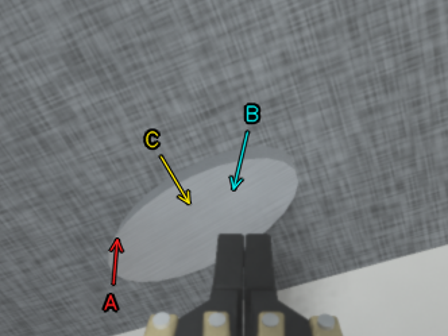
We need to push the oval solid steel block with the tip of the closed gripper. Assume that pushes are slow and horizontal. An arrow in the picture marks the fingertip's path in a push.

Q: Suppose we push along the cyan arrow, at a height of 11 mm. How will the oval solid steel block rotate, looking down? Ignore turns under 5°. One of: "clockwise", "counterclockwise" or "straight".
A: clockwise
